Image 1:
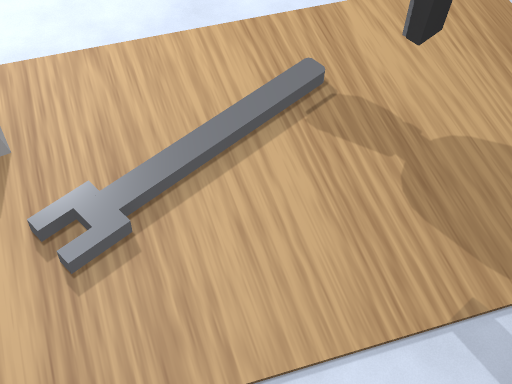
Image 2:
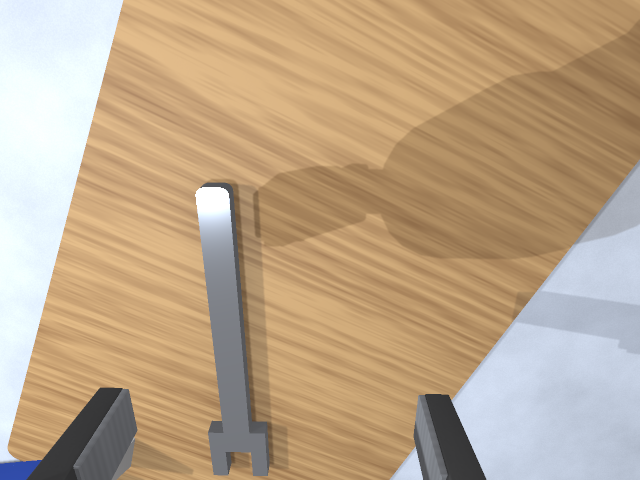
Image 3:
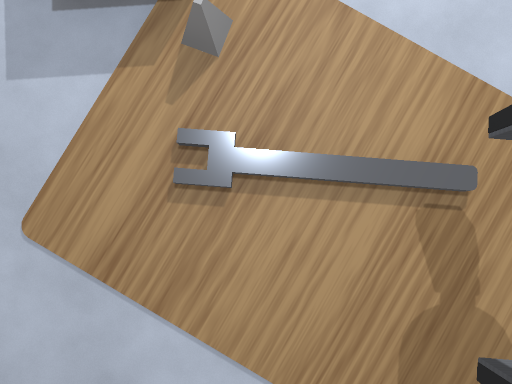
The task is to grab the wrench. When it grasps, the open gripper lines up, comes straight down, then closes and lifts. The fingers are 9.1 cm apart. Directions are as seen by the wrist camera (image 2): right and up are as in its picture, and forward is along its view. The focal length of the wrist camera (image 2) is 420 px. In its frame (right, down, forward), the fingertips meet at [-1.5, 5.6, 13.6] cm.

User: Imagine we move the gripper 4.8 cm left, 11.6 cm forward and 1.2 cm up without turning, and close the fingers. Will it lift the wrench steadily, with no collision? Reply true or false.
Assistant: true

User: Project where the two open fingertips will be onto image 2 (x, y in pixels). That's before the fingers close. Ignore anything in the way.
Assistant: [139, 311] and [291, 314]

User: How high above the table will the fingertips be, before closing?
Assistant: 0.5 cm

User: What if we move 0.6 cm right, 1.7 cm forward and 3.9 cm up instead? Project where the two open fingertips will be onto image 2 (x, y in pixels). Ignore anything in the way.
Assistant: [171, 282] and [422, 286]

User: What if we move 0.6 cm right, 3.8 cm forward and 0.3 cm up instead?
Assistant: [189, 364] and [410, 368]

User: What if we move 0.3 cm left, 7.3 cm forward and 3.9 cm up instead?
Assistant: [192, 272] and [375, 275]
